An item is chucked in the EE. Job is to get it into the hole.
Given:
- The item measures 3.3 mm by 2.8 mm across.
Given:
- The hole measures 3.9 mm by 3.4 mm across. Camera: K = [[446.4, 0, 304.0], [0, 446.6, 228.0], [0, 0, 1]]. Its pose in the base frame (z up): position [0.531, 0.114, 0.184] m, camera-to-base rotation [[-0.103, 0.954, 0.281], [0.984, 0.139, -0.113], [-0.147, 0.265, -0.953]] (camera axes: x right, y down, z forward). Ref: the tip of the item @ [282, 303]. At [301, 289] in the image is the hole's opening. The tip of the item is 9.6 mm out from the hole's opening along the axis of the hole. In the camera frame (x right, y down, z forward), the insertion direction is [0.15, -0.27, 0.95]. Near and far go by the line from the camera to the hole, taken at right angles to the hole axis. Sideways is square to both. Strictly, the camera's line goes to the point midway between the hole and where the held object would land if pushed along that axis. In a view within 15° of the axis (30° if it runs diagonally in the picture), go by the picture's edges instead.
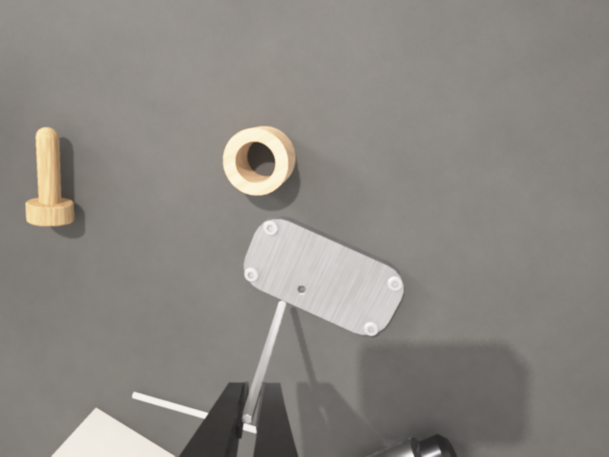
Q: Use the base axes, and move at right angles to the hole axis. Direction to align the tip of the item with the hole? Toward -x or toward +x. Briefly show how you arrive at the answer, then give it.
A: Move to the right ≈ 5.1 mm, along [0.27, 0.96, 0.00]
Move further from the camera ≈ -4.8 mm, along [0.96, -0.27, 0.00]
x: 5.1 × 0.27 + -4.8 × 0.96 = -3.2 mm
Answer: -x
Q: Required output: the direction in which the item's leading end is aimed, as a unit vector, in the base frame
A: [-0.02, -0.06, -1.00]
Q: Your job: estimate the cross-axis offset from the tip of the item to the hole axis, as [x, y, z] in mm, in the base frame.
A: [-3.3, 6.2, 0.0]
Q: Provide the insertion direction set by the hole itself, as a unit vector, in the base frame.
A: [0.00, 0.00, -1.00]
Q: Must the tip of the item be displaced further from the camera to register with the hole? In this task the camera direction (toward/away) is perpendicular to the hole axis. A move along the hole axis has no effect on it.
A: no
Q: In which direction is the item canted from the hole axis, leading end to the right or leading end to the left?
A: left
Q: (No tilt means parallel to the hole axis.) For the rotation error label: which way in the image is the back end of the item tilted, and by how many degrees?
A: Right, 3°
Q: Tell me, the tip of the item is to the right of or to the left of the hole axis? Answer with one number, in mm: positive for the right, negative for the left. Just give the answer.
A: -5.1
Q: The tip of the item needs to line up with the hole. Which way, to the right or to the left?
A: right
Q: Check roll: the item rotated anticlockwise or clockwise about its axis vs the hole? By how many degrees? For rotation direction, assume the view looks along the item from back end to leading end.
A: Unclear from this view: probably between 9 degrees anticlockwise and 44 degrees anticlockwise. I'd look again from closer, or from another side.
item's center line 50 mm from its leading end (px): [259, 377]
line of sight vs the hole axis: 25 degrees
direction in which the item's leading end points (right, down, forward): [0.09, -0.30, 0.95]
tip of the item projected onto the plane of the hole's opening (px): [286, 294]
